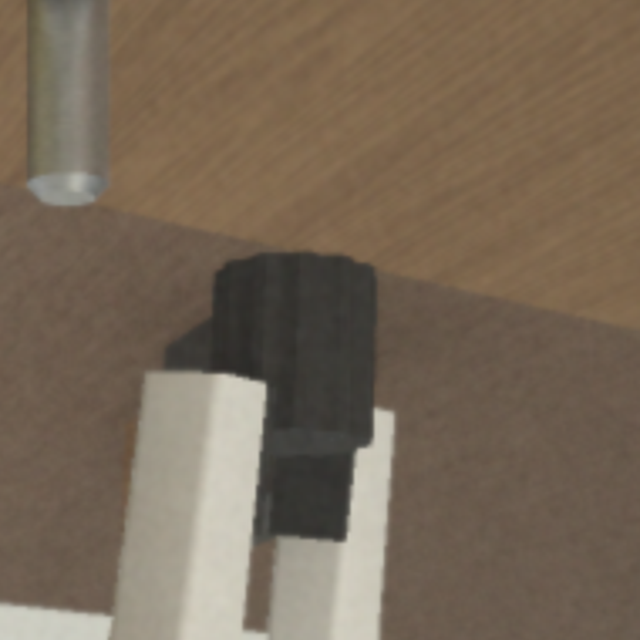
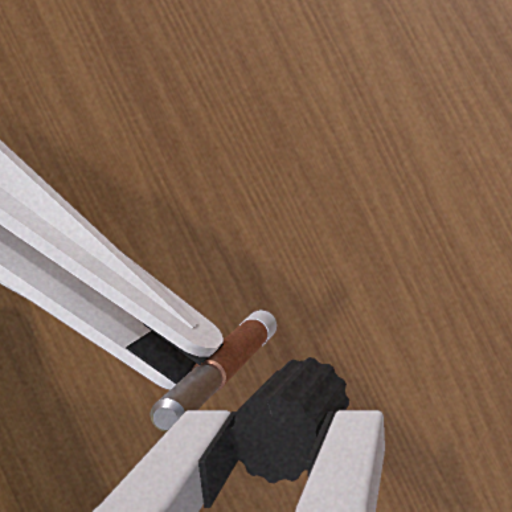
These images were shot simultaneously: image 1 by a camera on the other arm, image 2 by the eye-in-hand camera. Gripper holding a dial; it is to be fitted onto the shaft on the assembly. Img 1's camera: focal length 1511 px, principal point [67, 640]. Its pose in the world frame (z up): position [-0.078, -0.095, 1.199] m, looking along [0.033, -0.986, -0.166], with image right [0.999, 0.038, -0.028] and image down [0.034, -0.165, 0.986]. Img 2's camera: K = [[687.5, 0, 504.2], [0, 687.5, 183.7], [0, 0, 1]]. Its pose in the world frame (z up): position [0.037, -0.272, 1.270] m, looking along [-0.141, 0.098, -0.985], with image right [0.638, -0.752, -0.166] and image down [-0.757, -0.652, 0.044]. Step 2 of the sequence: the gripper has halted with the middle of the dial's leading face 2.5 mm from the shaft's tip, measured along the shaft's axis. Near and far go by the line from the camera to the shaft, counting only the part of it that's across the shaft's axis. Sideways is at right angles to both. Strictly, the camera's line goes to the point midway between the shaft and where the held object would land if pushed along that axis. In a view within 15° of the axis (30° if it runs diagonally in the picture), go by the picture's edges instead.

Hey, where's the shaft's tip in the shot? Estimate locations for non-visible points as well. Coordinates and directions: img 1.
[67, 198]

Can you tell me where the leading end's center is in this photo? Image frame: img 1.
[295, 274]

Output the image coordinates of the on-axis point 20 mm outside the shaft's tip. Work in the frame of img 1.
[68, 403]

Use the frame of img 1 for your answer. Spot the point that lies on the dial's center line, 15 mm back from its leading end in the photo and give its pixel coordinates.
[291, 406]

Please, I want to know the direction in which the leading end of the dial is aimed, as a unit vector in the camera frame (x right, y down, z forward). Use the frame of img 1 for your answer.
[0.04, -1.00, 0.04]

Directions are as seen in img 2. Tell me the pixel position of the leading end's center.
[309, 396]

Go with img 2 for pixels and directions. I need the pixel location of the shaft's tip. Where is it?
[165, 418]

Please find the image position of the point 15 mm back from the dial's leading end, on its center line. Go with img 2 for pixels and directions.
[282, 429]

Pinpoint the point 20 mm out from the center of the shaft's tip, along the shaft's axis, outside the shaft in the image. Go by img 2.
[115, 466]

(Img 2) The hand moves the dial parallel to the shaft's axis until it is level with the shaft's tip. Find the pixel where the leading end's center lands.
[312, 391]

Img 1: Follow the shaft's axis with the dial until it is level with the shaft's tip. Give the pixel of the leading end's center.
[295, 252]

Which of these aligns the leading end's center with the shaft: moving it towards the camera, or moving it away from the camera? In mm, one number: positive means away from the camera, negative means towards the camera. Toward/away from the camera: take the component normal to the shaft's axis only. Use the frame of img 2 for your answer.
26.7

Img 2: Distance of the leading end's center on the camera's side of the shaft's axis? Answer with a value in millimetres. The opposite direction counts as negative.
26.7

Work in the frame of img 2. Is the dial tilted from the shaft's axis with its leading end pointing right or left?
right

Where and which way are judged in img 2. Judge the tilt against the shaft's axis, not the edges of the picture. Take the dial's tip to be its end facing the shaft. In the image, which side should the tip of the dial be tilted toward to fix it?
Left

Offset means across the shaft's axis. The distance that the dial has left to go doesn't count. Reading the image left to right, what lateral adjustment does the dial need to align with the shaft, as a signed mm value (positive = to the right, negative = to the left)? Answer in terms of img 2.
-21.5 mm

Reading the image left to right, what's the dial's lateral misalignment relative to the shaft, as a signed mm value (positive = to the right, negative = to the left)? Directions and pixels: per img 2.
+21.5 mm
